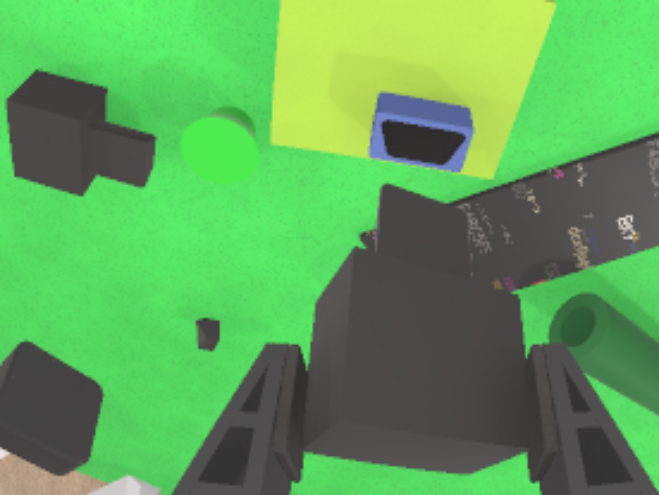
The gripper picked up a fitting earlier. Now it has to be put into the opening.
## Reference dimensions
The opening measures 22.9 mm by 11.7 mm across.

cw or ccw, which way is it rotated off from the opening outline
cw
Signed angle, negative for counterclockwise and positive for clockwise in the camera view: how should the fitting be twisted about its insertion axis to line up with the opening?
-15°
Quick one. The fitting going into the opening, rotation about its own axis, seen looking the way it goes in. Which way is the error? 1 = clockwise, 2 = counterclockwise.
1
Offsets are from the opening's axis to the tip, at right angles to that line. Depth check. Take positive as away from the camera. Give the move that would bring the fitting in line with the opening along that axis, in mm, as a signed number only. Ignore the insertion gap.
+2
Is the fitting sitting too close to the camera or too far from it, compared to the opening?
Too close
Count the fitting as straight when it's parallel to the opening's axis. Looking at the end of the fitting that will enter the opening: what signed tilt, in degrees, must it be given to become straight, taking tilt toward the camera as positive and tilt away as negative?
-8°
